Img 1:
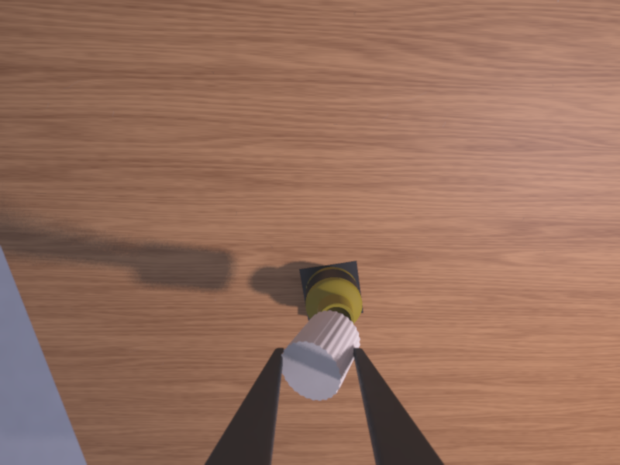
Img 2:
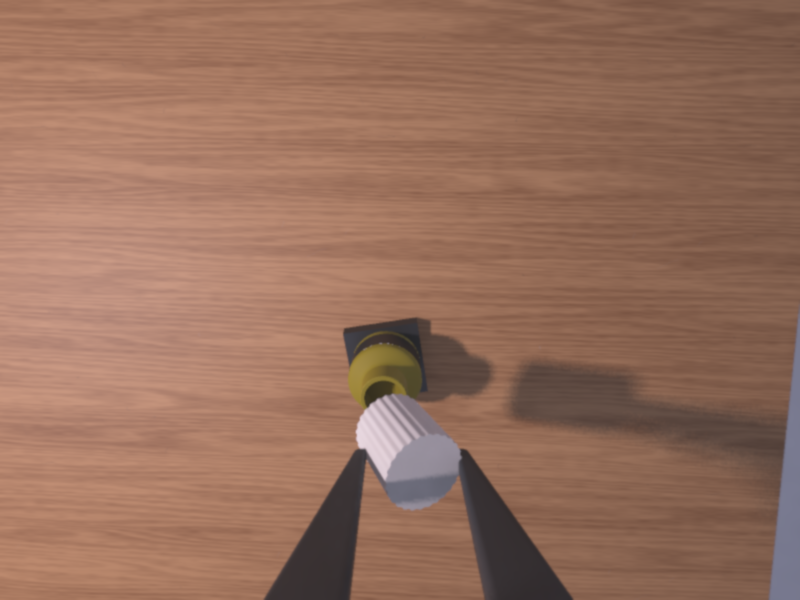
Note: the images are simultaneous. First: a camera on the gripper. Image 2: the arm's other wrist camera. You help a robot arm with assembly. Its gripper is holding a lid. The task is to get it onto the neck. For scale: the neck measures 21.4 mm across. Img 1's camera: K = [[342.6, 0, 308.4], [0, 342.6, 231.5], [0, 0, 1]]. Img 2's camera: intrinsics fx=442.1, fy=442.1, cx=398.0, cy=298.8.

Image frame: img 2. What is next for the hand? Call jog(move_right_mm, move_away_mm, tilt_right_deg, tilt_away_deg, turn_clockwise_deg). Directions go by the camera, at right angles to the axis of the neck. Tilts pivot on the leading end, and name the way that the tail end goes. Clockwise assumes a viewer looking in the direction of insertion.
jog(-3.5, -2.0, -23, 1, 0)
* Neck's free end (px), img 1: (336, 320)
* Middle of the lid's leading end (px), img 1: (332, 336)
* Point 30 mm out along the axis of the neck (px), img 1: (340, 350)
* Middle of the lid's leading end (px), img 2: (390, 427)
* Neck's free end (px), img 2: (383, 398)
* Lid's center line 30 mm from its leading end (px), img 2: (423, 470)
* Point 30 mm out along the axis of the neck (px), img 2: (381, 435)
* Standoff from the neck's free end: 20.2 mm
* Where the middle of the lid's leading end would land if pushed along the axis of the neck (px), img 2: (391, 402)
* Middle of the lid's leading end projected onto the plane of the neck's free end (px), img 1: (330, 317)
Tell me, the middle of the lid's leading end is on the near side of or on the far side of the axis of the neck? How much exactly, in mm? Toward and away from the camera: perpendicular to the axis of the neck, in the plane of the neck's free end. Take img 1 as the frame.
Near side, 2.6 mm
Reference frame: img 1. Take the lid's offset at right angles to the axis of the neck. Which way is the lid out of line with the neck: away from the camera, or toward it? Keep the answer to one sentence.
It is out of line toward the camera.
